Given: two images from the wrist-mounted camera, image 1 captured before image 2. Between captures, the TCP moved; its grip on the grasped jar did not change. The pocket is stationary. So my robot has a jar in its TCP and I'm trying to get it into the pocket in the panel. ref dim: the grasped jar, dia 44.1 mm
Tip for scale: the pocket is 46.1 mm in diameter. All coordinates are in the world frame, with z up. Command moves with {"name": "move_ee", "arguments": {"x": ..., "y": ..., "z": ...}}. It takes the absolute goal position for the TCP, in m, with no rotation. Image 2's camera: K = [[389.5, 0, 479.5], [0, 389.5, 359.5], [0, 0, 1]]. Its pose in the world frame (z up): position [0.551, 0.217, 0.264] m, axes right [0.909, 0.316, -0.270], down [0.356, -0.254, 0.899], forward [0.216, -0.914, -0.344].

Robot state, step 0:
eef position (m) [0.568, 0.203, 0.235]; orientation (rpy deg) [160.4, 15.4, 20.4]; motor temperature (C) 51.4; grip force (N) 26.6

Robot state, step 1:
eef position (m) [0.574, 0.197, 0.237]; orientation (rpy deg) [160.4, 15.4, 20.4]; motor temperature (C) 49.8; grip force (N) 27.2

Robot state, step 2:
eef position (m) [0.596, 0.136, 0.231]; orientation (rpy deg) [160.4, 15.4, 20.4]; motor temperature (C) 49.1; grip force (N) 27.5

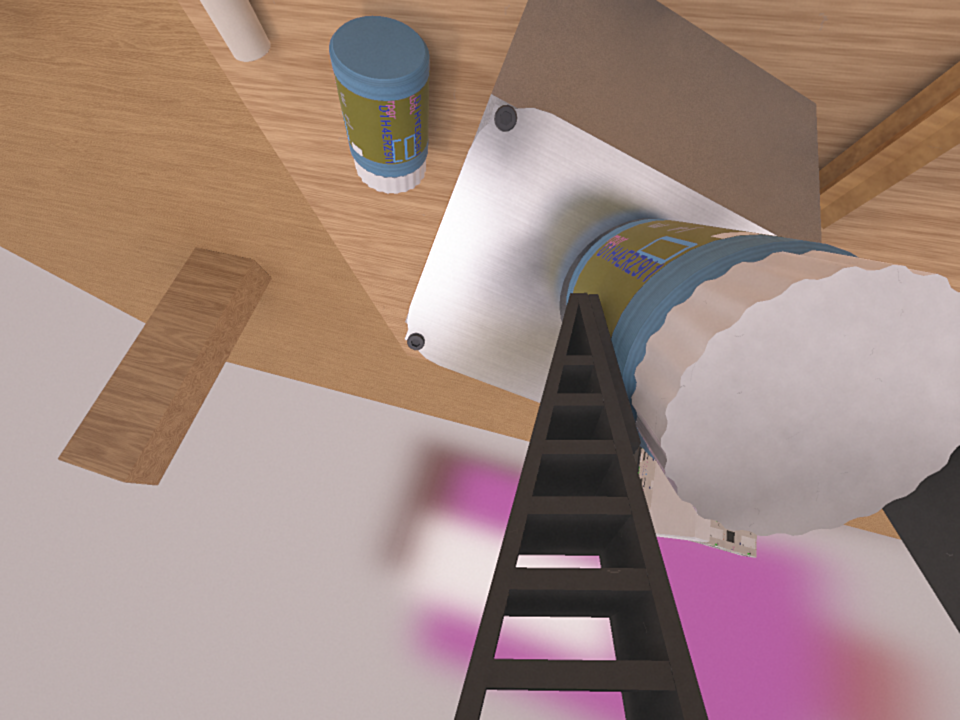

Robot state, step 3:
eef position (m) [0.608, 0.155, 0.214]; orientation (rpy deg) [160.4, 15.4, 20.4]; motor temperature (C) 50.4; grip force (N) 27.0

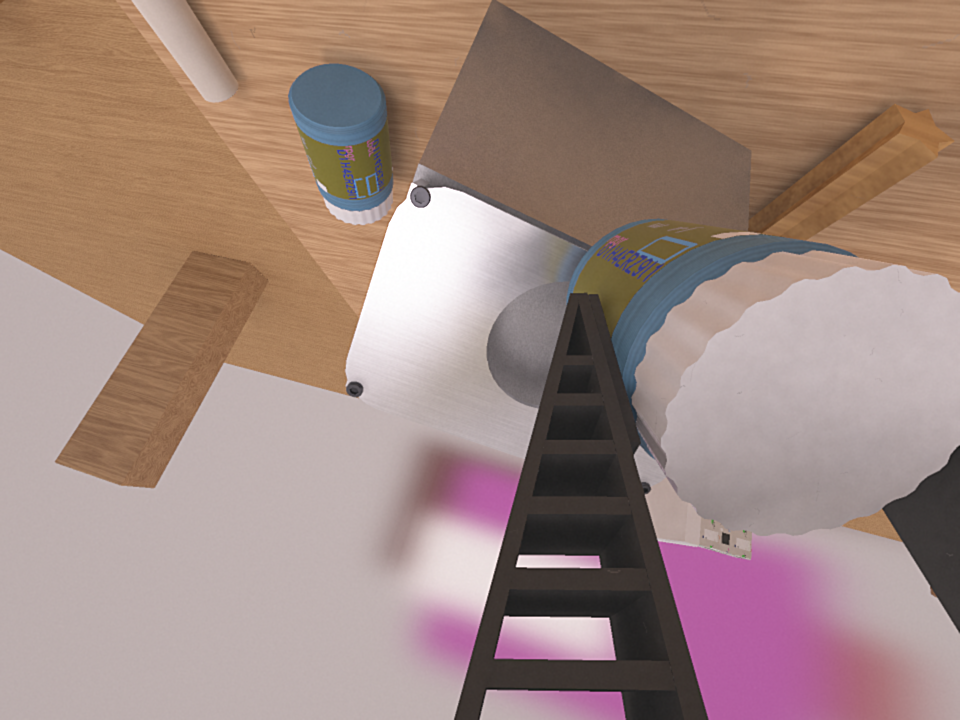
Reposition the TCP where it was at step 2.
{"name": "move_ee", "arguments": {"x": 0.596, "y": 0.136, "z": 0.231}}
